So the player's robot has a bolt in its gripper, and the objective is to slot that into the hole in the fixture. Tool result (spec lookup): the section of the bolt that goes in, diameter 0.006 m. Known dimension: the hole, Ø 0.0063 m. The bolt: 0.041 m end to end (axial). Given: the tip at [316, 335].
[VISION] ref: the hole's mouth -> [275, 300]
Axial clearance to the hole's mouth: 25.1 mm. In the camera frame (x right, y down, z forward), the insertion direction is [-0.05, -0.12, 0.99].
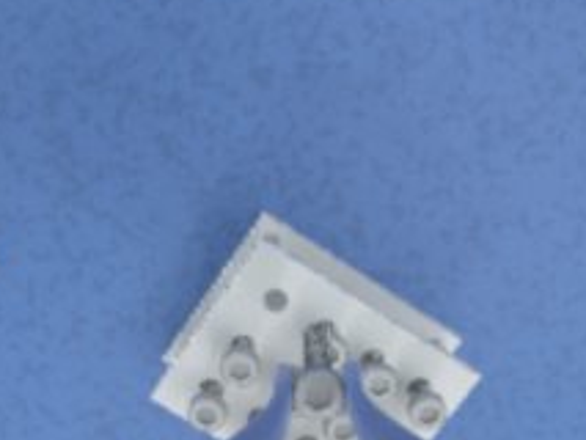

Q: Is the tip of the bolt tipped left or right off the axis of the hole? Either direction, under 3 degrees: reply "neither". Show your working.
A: Tip at [316, 335]
30 mm back along its center line: [317, 377]
If it were straight, that would be at [322, 394]
The difference has a component of 4.1 px left
At about 5.47 px/mm, that's 4.1 / 5.47 = 0.7 mm
Its back end leans asin(0.7 / 30) = 1° that way, so its tip points right
Final answer: neither

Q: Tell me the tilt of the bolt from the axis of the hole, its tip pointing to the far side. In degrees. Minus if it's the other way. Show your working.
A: If it were straight, the bolt would be seen about 22° from end-on
It's seen about 15° from end-on
Its back end leans 22 - 15 = 7° to the near side, so its tip points to the far side
Final answer: 7

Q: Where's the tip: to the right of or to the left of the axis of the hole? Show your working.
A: Tip at [316, 335], hole at [275, 300]
Gap along the axis ≈ 25.1 mm
Pushed straight in, it lands at [312, 297]
Its miss has a component of 36.6 px right
Scale that way ≈ 4.07 px/mm
Offset = 36.6 / 4.07 = 9.0 mm
Final answer: Right
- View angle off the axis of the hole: 19 degrees
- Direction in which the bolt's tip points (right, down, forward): [-0.02, -0.01, 1.00]
